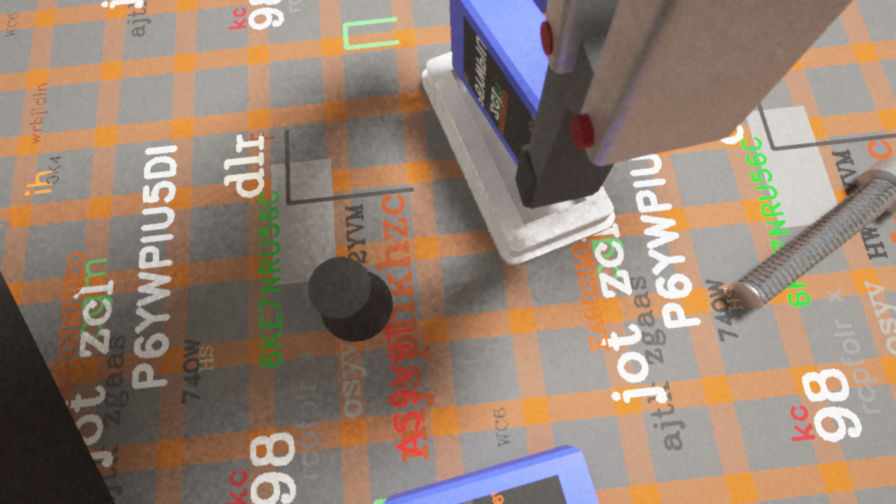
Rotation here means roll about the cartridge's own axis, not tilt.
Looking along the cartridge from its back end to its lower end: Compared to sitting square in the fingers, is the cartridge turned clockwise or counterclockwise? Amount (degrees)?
Counterclockwise, 16 degrees

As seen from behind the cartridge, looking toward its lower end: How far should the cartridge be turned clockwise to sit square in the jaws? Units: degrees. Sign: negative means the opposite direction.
16
